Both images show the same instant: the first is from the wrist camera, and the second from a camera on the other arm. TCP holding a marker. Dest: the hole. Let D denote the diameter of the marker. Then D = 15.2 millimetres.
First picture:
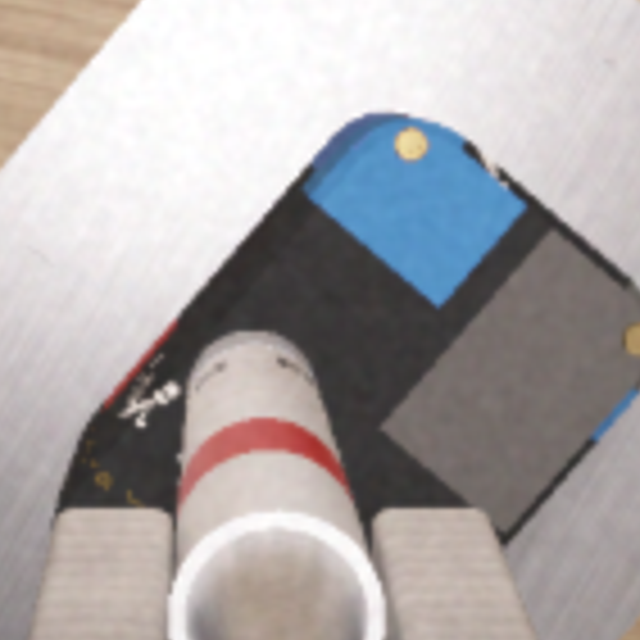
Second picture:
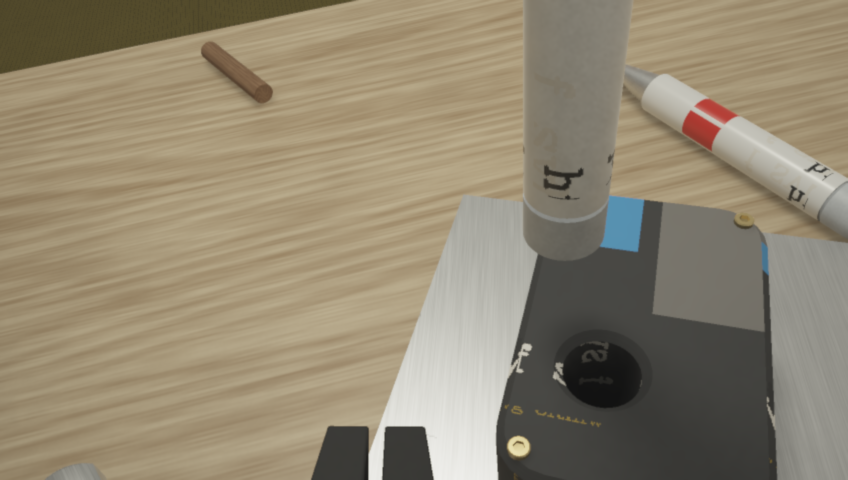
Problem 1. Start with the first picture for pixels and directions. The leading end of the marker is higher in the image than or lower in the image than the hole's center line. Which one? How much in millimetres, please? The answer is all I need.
higher, 15.9 mm
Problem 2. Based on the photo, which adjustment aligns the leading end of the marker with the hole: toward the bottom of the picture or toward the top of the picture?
down
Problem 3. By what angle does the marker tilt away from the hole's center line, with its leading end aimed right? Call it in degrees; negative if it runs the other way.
0
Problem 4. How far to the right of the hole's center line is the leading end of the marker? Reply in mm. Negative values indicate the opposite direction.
-0.6
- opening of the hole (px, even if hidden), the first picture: (252, 476)
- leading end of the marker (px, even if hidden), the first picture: (251, 392)
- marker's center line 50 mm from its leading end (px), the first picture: (262, 492)
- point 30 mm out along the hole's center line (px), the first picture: (257, 535)
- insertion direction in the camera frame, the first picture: [0.00, -0.06, 1.00]
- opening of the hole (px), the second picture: (602, 368)
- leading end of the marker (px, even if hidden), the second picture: (563, 234)
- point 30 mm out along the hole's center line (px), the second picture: (617, 272)
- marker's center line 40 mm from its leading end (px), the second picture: (574, 49)
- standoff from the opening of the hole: 25.1 mm
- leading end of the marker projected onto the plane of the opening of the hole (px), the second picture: (558, 314)
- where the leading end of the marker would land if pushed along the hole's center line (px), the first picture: (248, 358)
